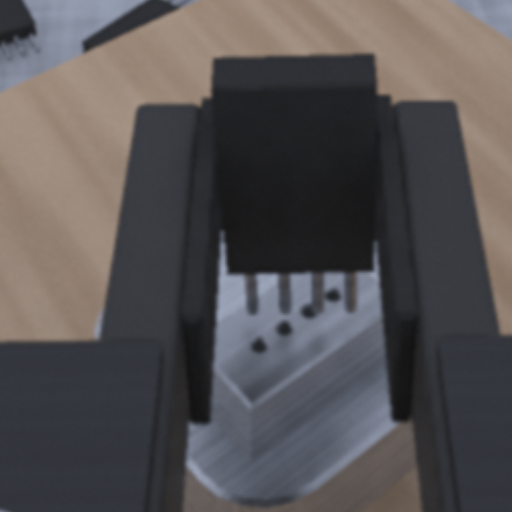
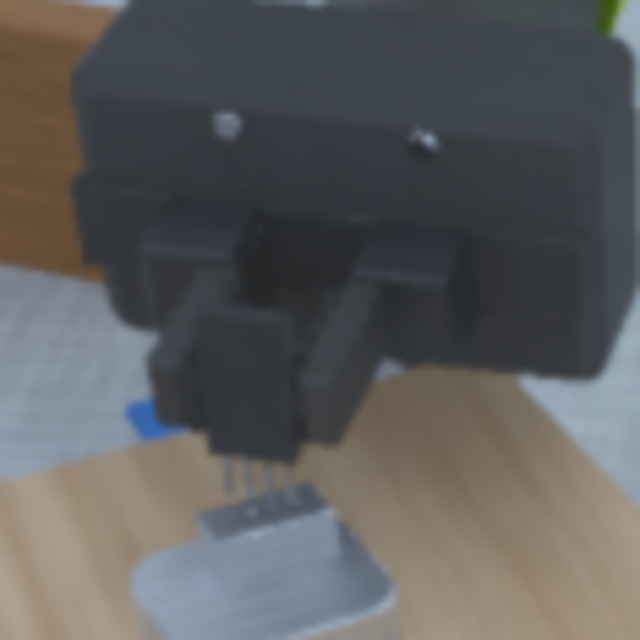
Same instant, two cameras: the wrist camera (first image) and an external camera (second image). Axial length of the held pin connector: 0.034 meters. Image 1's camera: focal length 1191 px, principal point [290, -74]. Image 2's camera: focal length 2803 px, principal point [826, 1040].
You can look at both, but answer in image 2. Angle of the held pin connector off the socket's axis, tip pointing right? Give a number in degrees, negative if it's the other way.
-3
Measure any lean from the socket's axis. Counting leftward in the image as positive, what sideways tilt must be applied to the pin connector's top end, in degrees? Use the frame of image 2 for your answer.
3°
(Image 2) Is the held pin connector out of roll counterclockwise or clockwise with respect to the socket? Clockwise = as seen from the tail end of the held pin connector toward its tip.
clockwise
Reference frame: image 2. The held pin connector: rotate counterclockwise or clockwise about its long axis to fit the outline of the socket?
counterclockwise
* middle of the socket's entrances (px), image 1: [296, 319]
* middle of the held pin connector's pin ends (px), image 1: [301, 309]
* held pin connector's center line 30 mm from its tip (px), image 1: [295, 103]
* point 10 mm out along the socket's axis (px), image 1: [298, 256]
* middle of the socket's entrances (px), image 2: [264, 511]
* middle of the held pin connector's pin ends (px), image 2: [260, 497]
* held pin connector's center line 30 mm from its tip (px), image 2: [244, 336]
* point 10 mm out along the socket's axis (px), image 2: [256, 460]
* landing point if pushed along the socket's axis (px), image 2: [262, 509]
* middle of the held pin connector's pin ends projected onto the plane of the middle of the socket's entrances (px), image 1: [301, 323]
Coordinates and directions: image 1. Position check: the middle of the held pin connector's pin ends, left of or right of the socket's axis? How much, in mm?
right, 1 mm
